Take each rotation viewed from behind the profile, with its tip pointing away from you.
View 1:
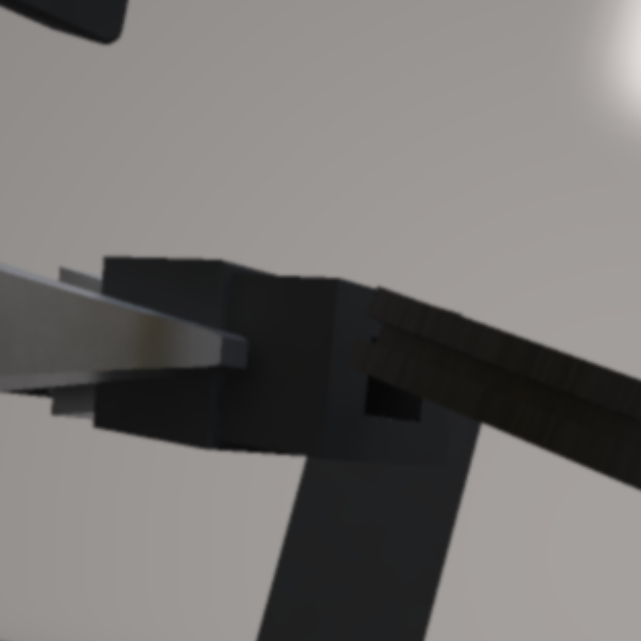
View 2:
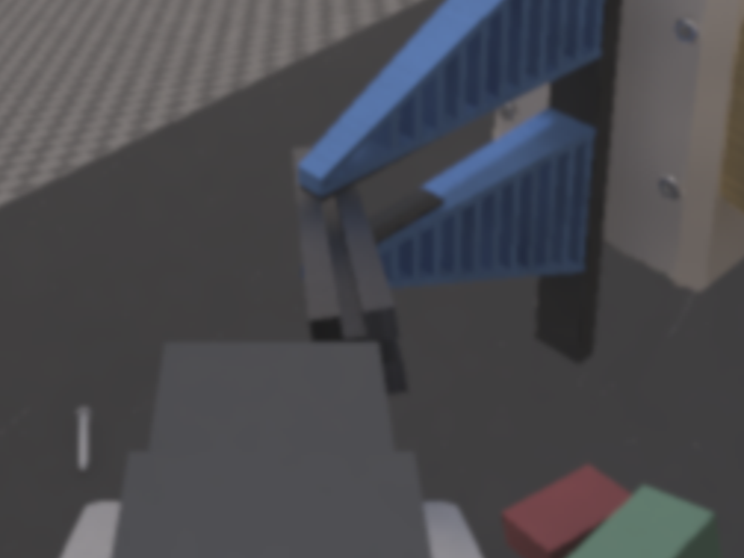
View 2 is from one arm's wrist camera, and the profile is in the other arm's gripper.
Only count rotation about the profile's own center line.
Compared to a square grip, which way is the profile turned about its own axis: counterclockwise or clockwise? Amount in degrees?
Clockwise, 7 deg
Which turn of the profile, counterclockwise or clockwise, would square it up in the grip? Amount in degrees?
Counterclockwise, 7 deg
